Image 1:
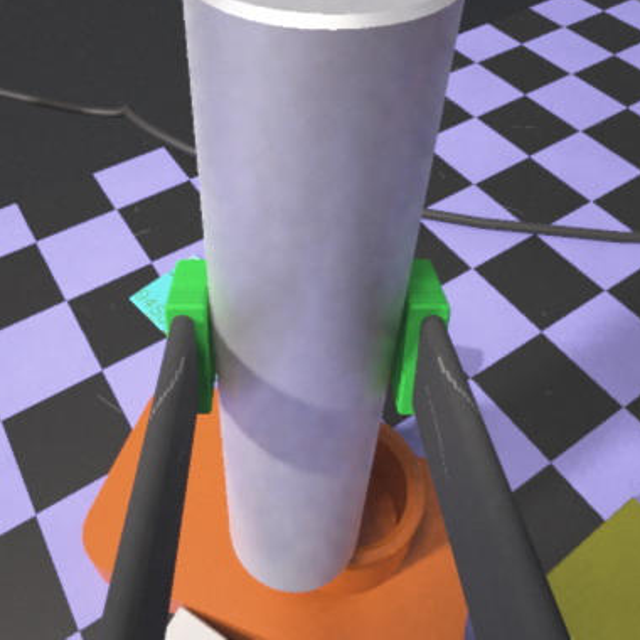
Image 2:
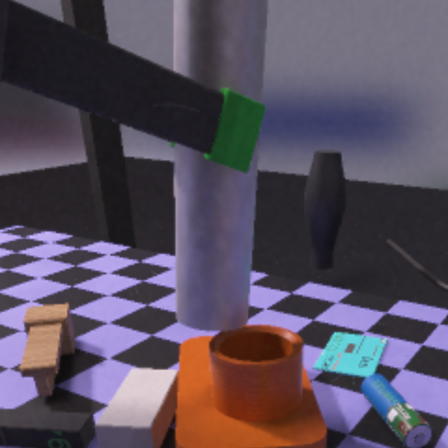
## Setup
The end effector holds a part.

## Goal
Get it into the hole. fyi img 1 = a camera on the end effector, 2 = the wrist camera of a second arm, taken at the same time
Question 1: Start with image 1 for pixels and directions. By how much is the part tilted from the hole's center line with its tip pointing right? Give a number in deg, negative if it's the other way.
1
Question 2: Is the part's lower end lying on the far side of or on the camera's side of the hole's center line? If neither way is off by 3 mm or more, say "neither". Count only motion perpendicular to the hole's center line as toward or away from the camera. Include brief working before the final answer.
Image 1: tip at (293, 523), hole at (348, 480)
Image 2: tip at (212, 317), hole at (256, 342)
Let g be the gap along the axis, d the offset away from image 1's camera, and s the offset to the right in image 1
s ≈ -12.2 mm
In image 1 it looks -13.0 mm out along the axis: 0.39 g + 0.92 d + 0.07 s = -13.0
In image 2 it looks 11.0 mm out along the axis: 0.91 g + 0.1 d - 0.41 s = 11.0
Solving: g = 8.4 mm, d = -16.8 mm
Final answer: Camera's side
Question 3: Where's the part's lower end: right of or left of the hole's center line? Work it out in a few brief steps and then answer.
Tip at (293, 523), hole at (348, 480)
Gap along the axis ≈ 8.5 mm
Pushed straight in, it lands at (293, 535)
Its miss has a component of 46.8 px left
Scale that way ≈ 3.84 px/mm
Offset = 46.8 / 3.84 = 12.2 mm
Final answer: Left
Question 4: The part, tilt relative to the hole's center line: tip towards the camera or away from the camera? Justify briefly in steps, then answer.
Tip at (293, 523)
50 mm back along its center line: (299, 408)
If it were straight, that would be at (300, 429)
The difference has a component of 20.9 px away from the camera
At about 4.77 px/mm, that's 20.9 / 4.77 = 4.4 mm
Its rear end leans asin(4.4 / 50) = 5° that way, so its tip points towards the camera
Final answer: Towards
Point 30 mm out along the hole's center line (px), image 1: (358, 429)
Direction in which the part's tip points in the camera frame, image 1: [0.00, 0.75, 0.66]
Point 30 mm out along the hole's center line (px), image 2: (255, 275)
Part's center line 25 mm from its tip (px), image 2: (213, 260)
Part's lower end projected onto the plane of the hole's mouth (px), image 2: (213, 335)
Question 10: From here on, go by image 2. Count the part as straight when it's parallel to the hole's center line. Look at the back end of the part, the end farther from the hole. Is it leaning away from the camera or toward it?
Away
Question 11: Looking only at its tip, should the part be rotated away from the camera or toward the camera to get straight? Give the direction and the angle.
Away from the camera, 2°
